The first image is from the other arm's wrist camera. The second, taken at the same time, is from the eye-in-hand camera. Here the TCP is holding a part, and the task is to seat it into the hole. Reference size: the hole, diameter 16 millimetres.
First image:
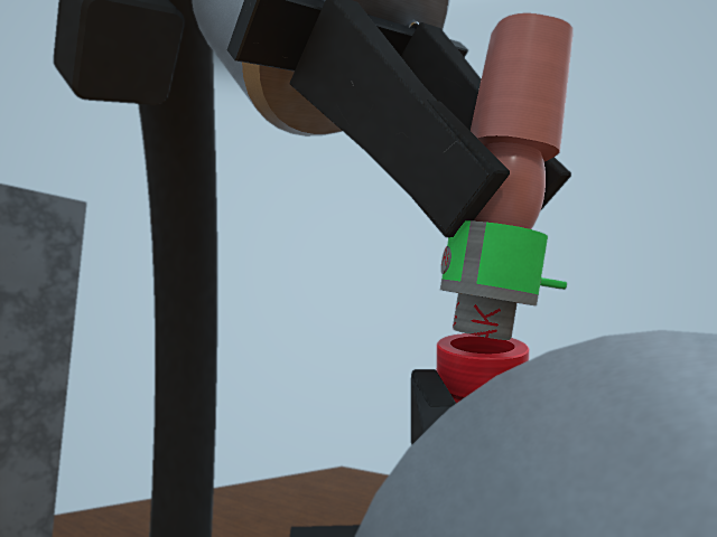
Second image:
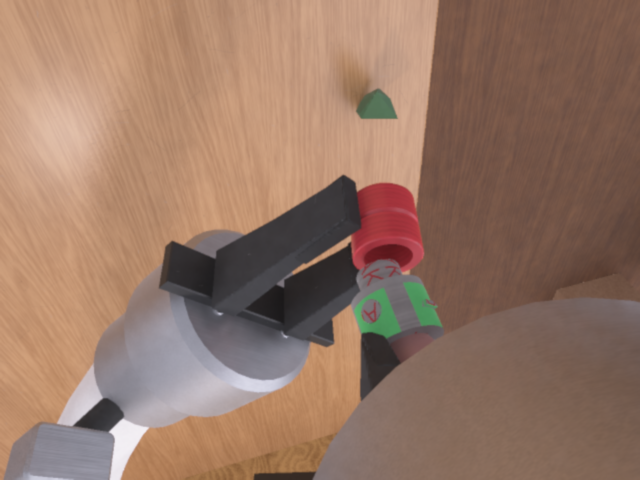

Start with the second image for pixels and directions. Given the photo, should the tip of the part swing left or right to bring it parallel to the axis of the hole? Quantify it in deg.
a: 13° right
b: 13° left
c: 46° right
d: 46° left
a
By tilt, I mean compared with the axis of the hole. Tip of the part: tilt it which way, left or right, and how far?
13° to the right
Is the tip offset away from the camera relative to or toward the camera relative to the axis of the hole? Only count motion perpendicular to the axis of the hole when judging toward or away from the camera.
Away
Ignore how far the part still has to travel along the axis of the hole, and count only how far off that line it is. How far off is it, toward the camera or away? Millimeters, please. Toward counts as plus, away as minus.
-1.3 mm
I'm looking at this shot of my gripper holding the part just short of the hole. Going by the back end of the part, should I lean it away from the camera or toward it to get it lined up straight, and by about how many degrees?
Toward the camera, 3°
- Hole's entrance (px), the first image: [482, 344]
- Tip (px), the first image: [481, 334]
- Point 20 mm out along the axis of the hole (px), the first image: [484, 266]
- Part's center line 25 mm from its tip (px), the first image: [497, 234]
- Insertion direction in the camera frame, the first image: [0.01, 0.99, 0.14]
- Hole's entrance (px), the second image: [388, 258]
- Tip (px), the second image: [376, 271]
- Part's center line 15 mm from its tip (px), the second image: [393, 311]
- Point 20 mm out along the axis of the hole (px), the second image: [395, 313]
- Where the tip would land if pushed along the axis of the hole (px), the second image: [375, 261]
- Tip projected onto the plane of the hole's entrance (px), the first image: [480, 349]
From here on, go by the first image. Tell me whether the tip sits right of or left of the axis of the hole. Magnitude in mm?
0.3 mm left
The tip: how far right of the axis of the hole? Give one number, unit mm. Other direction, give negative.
-0.3
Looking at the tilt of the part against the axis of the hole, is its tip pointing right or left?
Left
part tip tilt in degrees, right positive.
-7
